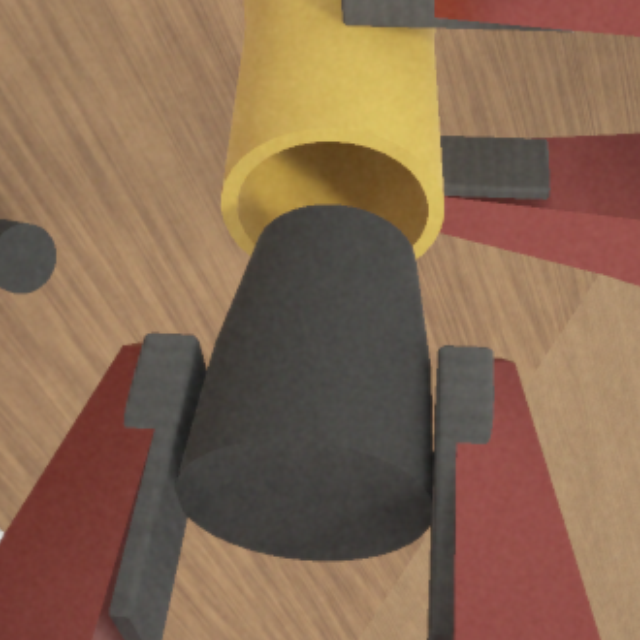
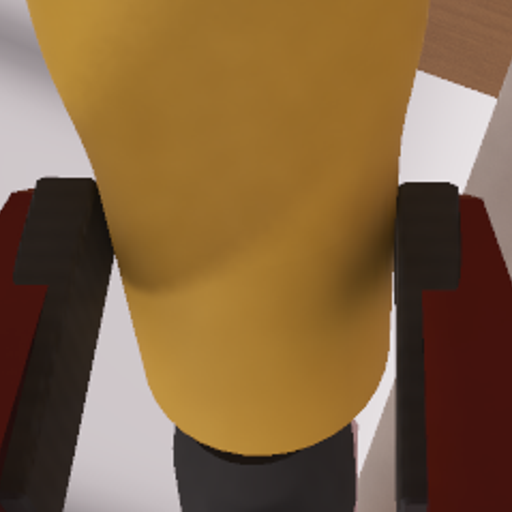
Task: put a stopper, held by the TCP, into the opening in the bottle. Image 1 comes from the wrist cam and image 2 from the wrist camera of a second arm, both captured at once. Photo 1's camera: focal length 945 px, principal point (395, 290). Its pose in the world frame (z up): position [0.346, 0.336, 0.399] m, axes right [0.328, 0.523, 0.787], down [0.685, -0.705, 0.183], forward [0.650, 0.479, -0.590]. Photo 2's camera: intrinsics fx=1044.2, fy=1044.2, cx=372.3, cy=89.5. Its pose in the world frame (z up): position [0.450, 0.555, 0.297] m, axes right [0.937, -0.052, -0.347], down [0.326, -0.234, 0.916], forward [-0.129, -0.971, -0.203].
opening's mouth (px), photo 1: (333, 213)
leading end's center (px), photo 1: (335, 261)
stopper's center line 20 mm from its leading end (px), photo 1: (321, 377)
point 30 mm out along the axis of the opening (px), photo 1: (326, 378)
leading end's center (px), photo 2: (257, 387)
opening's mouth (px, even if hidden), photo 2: (267, 339)
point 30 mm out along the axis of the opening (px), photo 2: (277, 444)
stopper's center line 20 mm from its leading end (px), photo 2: (264, 445)
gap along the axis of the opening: 11 mm
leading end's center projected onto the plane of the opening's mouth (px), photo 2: (252, 344)
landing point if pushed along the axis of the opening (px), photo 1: (337, 204)

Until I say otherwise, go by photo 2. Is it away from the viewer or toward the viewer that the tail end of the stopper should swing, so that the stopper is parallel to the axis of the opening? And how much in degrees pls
4 deg toward

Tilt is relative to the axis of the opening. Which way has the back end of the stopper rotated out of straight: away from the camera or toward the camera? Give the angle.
Away from the camera, 4°

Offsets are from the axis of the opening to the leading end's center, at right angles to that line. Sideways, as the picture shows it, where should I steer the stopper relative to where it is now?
Further right
